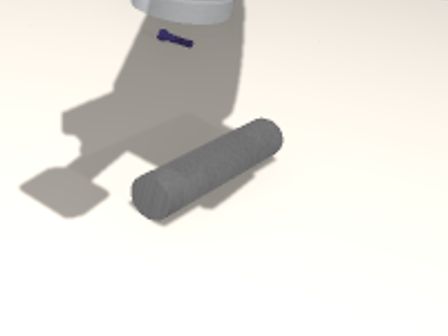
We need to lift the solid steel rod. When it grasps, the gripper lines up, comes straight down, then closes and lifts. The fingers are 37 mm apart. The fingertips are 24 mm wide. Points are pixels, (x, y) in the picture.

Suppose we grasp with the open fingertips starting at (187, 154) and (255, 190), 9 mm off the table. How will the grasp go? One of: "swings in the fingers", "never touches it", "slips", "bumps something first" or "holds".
holds
